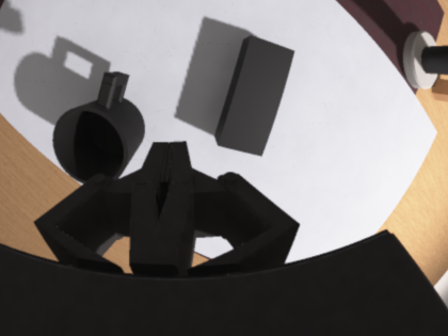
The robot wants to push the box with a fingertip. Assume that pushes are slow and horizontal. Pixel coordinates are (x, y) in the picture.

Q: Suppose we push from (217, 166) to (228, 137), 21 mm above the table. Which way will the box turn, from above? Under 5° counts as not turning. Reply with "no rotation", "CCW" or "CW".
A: no rotation
